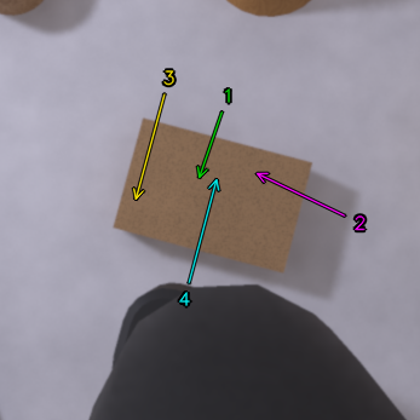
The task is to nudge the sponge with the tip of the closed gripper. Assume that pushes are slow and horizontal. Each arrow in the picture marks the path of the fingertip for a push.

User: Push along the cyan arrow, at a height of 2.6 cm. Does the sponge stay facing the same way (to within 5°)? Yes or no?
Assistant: Yes

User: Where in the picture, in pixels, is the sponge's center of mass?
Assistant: [213, 196]

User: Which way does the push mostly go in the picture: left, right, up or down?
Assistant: up

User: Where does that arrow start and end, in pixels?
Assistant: From [189, 282] to [216, 179]
